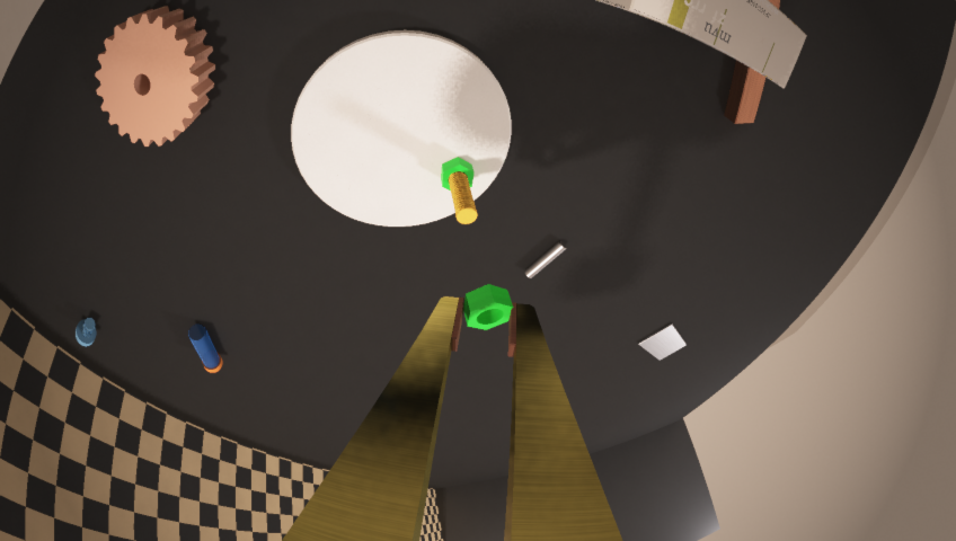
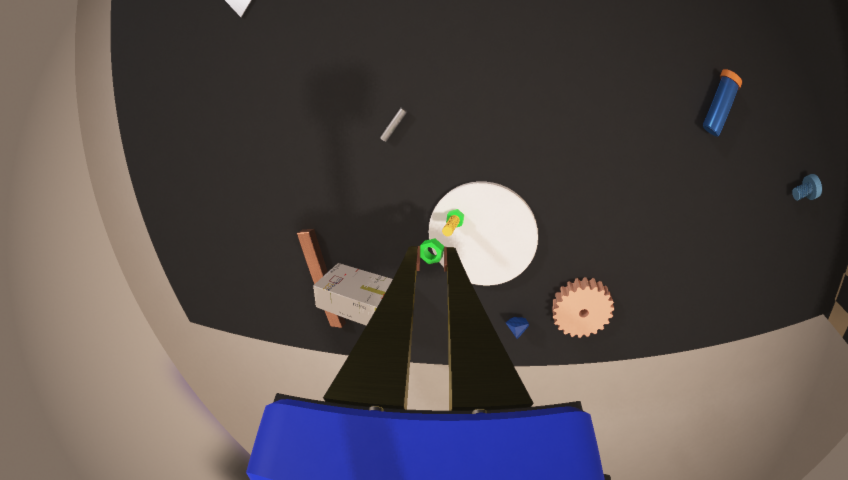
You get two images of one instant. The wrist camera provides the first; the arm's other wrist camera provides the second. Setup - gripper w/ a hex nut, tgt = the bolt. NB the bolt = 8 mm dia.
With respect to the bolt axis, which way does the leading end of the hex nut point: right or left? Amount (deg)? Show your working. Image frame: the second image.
Leading end at [433, 248]
10 mm back along its center line: [428, 255]
If it were straight, that would be at [429, 256]
The difference has a component of 0.7 px left
At about 1.67 px/mm, that's 0.7 / 1.67 = 0.4 mm
Its back end leans asin(0.4 / 10) = 2° that way, so its leading end points right
So: 2° right

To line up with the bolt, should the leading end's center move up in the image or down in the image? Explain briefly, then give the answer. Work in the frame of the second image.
Leading end at [433, 248], bolt at [447, 231]
Gap along the axis ≈ 34.7 mm
Pushed straight on, it lands at [447, 227]
Its miss has a component of 4.0 px up in the image
Scale that way ≈ 1.3 px/mm
Offset = 4.0 / 1.3 = 3.1 mm
So: down
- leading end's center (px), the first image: [484, 298]
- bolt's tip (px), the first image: [467, 216]
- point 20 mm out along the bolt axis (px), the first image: [476, 256]
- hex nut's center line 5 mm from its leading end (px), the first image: [488, 311]
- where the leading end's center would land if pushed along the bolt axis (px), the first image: [466, 222]

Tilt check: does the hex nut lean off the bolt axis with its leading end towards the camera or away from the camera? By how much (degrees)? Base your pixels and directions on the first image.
1° towards
